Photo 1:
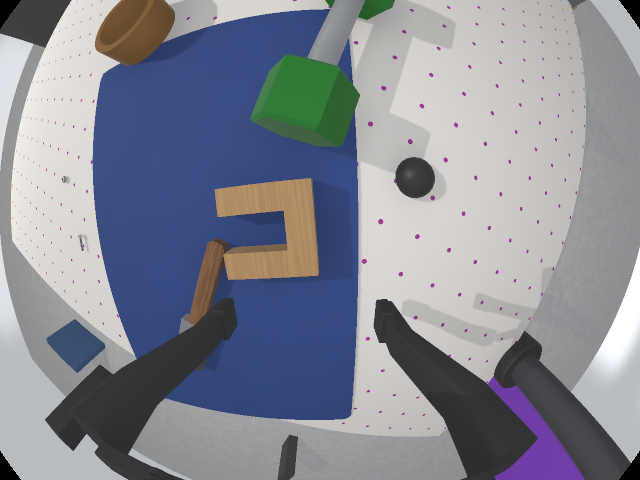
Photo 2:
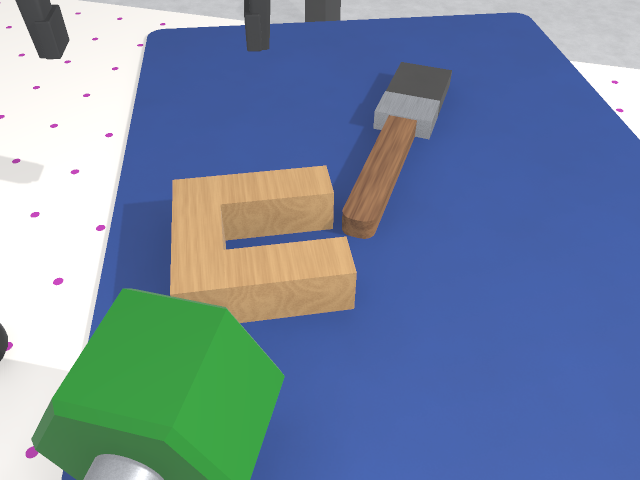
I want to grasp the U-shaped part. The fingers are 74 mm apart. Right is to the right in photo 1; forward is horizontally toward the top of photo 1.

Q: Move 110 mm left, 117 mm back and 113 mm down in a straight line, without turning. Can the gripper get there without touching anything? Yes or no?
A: No
